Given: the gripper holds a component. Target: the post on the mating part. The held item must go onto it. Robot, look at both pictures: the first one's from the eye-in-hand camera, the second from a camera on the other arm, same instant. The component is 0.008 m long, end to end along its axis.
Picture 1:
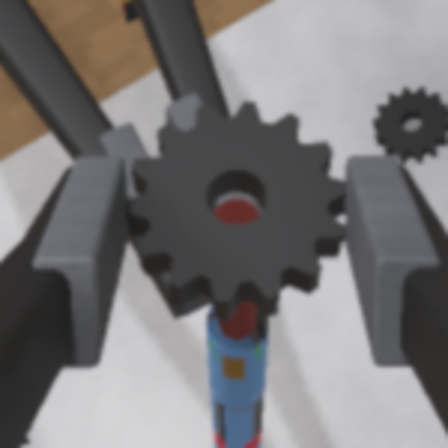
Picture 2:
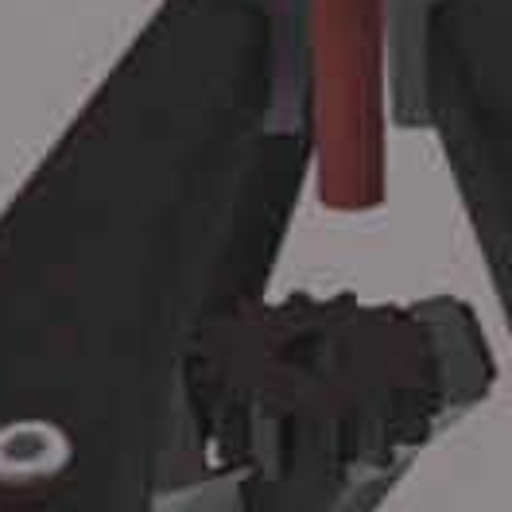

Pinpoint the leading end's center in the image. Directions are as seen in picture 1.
x=236, y=219

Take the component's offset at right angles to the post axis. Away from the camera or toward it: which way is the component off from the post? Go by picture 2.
away

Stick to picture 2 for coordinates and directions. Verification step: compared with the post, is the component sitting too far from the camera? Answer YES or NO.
YES

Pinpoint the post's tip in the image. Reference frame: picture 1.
x=237, y=219

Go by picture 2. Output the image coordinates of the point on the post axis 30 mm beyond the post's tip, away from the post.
x=356, y=425

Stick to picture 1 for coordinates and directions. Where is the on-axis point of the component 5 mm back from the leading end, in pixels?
x=236, y=205

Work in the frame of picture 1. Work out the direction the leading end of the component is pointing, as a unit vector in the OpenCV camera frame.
[0.01, 0.48, 0.88]

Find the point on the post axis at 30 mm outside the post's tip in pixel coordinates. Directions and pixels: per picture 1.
x=237, y=138

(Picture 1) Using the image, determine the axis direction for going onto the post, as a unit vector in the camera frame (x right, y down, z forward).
[0.01, 0.48, 0.88]

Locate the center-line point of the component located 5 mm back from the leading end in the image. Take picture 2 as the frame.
x=313, y=386

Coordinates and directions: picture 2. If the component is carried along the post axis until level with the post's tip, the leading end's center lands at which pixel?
x=307, y=162

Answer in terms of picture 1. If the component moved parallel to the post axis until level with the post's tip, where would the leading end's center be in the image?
x=236, y=282

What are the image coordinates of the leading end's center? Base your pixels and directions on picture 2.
x=312, y=350

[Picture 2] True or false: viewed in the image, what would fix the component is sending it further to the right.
True

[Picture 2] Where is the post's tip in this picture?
x=351, y=196
